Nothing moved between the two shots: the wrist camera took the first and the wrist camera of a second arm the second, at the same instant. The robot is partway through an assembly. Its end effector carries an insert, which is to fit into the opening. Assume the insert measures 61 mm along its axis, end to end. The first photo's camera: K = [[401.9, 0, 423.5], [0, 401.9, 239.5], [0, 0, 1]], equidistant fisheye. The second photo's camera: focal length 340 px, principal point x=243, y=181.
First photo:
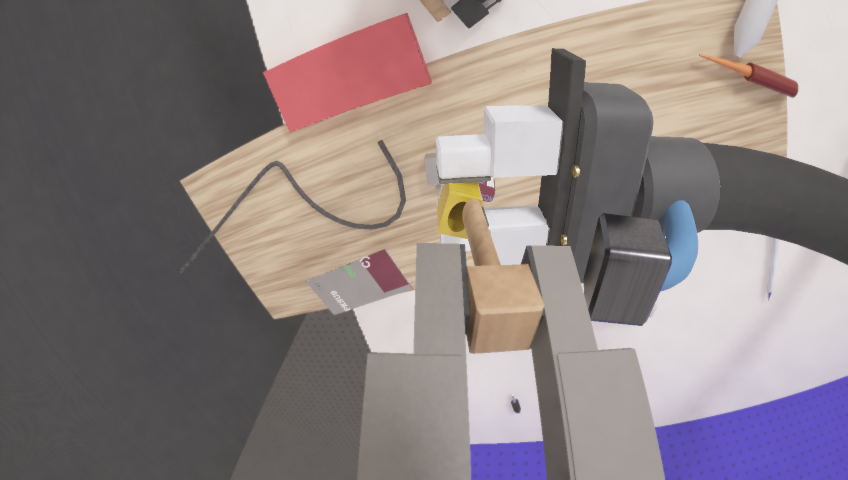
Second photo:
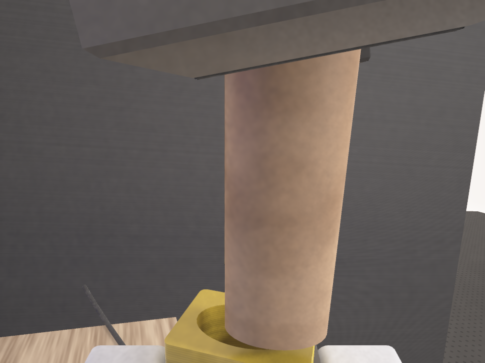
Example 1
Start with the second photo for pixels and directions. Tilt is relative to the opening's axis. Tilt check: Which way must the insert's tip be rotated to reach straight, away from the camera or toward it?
The tip must be rotated 4.2° toward the camera.
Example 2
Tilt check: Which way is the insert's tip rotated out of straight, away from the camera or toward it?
The tip is rotated 4.2° away from the camera.
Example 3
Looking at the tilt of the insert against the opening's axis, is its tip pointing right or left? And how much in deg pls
Left, 0.3°
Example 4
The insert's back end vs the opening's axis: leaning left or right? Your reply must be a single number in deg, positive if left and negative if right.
-0.3
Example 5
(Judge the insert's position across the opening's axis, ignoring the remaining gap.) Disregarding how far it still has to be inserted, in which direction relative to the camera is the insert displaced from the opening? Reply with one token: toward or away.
toward
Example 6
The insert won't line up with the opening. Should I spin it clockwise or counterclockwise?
Spin it 11.8° clockwise.
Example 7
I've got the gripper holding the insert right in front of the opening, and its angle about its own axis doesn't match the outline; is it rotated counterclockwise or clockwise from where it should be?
It's rotated 11.8° counterclockwise from where it should be.
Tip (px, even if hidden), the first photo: x=471, y=212
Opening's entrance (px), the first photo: x=459, y=217
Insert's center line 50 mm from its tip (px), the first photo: x=498, y=305
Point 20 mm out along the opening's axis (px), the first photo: x=463, y=248
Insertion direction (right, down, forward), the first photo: [0.01, -0.59, 0.81]
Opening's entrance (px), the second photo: x=245, y=324
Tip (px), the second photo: x=275, y=331
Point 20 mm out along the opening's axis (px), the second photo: x=248, y=189
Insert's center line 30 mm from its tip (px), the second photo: x=289, y=88
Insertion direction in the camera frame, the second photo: [-0.02, 0.97, 0.25]
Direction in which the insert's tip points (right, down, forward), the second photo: [-0.02, 0.95, 0.32]
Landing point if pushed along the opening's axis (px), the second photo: x=274, y=347
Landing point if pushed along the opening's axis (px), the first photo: x=471, y=209
